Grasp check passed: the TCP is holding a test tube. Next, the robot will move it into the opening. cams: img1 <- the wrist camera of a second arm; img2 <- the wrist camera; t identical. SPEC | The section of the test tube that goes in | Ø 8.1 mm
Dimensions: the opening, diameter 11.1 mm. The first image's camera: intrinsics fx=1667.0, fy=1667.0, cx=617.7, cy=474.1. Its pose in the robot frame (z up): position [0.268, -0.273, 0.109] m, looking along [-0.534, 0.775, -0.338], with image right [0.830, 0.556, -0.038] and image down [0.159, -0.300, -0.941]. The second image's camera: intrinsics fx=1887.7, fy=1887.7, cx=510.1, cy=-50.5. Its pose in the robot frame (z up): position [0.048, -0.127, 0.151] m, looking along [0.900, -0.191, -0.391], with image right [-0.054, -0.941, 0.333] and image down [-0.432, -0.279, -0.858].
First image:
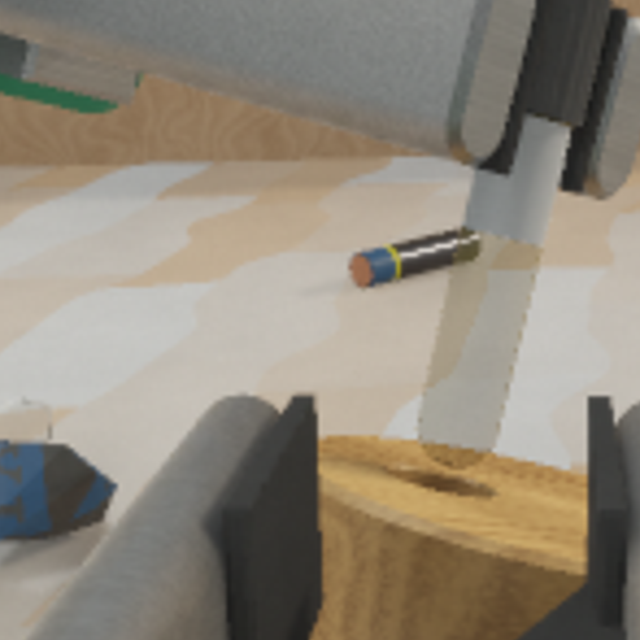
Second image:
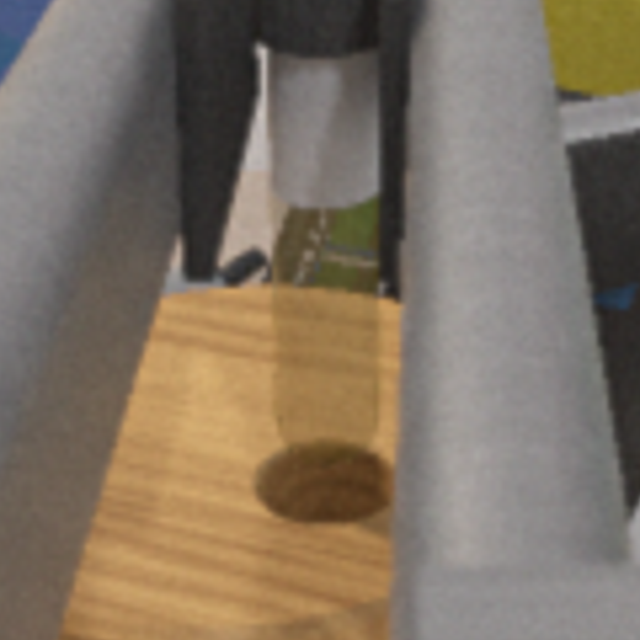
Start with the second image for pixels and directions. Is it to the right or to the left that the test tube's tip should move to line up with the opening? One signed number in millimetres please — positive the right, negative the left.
-0.1

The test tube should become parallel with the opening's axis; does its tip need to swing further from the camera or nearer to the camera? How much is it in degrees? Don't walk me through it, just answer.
0.0°
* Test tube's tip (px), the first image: [448, 465]
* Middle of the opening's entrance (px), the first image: [440, 480]
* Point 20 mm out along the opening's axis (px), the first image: [485, 286]
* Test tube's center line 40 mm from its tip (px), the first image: [542, 67]
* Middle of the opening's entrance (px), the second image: [328, 480]
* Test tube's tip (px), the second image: [328, 456]
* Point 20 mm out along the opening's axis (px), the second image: [324, 250]
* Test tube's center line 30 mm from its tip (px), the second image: [323, 102]
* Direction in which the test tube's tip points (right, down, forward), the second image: [-0.02, 0.95, 0.31]
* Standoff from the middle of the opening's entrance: 1.7 mm
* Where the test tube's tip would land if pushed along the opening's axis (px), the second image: [328, 475]
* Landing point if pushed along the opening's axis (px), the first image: [444, 482]
